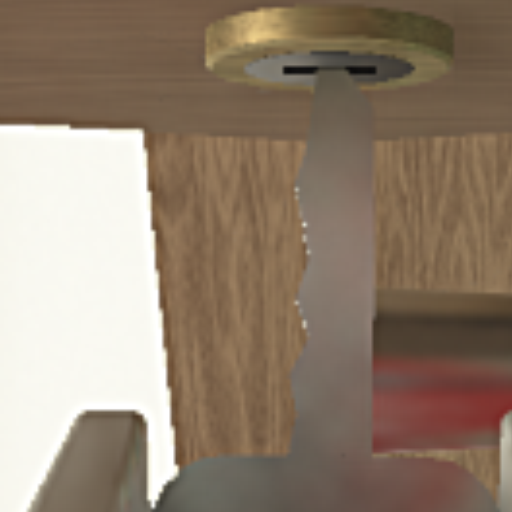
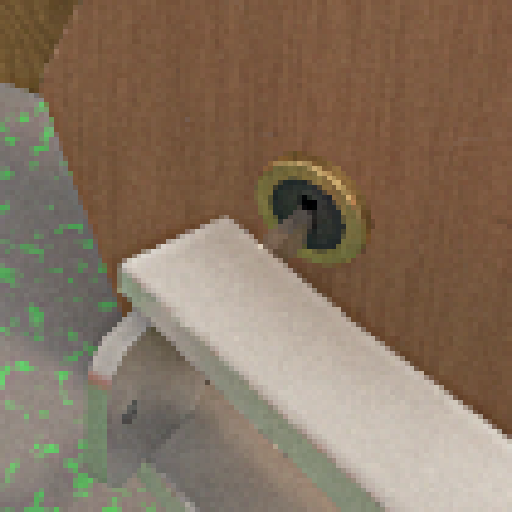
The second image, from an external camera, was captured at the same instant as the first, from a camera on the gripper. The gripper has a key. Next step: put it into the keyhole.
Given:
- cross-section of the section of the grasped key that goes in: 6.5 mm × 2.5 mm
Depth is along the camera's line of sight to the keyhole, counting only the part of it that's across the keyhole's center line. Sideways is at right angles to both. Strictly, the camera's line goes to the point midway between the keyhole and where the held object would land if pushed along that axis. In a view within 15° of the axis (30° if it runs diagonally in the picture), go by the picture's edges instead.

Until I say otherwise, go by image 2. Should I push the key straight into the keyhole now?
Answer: Yes. It's lined up and straight, so guide it straight in.
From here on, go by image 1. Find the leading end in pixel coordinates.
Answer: (330, 71)
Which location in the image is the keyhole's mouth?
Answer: (329, 68)
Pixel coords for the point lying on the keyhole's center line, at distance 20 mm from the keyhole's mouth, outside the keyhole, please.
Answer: (329, 342)
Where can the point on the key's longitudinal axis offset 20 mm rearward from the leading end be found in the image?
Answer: (327, 344)
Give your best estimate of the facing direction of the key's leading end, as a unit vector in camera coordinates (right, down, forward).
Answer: [0.01, -1.00, 0.00]
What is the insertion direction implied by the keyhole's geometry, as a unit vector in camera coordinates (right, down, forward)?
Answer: [0.00, -1.00, 0.00]
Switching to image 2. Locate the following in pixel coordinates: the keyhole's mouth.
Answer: (307, 214)
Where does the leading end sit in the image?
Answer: (306, 215)
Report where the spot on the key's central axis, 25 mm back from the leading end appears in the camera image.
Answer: (214, 310)
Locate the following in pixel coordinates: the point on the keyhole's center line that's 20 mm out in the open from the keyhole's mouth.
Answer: (234, 291)
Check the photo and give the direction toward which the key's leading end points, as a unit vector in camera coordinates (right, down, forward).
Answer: [0.59, -0.49, 0.64]
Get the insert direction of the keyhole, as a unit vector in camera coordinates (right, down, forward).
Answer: [0.59, -0.50, 0.63]
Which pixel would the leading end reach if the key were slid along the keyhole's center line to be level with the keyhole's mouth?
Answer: (307, 215)
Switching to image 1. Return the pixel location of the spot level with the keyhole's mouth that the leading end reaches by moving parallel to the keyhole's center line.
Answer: (330, 69)
